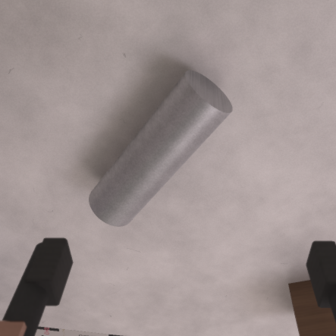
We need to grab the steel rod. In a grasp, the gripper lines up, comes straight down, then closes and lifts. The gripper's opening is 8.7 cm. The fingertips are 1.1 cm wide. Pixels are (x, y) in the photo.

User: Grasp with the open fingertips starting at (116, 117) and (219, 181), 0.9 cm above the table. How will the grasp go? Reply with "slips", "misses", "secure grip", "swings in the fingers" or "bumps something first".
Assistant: secure grip
